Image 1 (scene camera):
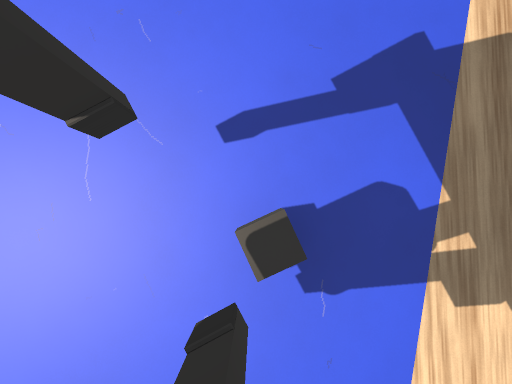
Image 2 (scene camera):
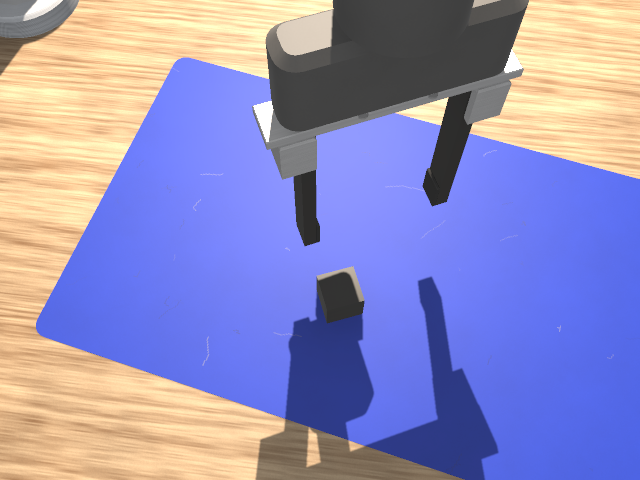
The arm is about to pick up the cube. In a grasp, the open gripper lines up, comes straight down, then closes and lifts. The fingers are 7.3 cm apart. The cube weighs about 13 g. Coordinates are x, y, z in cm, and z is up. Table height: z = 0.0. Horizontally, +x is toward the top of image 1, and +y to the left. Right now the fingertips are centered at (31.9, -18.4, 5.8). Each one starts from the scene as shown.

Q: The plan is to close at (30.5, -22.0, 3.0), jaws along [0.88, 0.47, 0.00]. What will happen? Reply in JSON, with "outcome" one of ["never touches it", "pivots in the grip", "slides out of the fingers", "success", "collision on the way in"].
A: {"outcome": "never touches it"}

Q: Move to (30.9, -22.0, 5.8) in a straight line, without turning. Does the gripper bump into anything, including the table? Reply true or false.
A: false

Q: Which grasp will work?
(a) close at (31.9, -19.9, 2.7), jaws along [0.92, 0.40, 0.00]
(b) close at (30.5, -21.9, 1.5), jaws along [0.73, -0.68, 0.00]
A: (b)

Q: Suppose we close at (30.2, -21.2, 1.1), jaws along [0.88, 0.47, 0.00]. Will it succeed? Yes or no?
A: Yes

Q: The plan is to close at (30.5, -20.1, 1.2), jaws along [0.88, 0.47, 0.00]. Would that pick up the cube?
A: No.

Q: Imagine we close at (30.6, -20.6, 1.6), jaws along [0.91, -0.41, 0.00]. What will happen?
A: It slips out as the fingers close.

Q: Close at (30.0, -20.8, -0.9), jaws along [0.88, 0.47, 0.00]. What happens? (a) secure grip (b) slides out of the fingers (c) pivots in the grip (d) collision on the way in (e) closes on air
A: d

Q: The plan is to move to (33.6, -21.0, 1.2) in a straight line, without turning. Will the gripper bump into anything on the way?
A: Yes.
